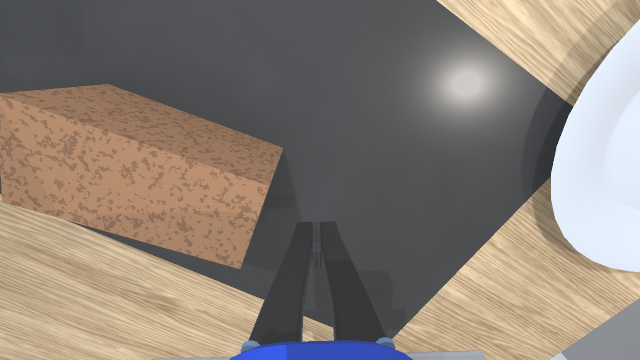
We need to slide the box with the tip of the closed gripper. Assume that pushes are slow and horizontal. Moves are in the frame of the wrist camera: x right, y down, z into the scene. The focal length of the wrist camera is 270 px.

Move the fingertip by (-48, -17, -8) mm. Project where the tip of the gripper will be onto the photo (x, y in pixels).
(226, 199)

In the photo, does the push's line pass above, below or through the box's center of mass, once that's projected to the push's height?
Through it

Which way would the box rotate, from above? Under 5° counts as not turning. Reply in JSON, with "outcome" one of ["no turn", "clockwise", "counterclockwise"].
{"outcome": "no turn"}
